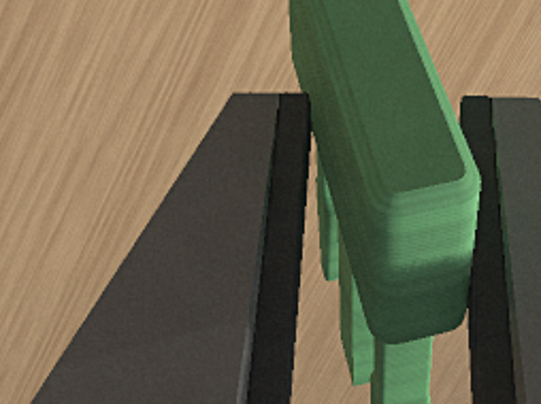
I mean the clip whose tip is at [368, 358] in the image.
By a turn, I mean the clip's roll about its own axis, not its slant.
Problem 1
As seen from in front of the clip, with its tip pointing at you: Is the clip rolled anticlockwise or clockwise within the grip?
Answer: clockwise

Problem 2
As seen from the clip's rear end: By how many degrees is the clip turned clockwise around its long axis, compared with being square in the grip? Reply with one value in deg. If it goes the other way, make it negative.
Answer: -16

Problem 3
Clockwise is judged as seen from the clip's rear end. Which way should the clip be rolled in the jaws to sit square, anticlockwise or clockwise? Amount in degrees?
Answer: 16° clockwise
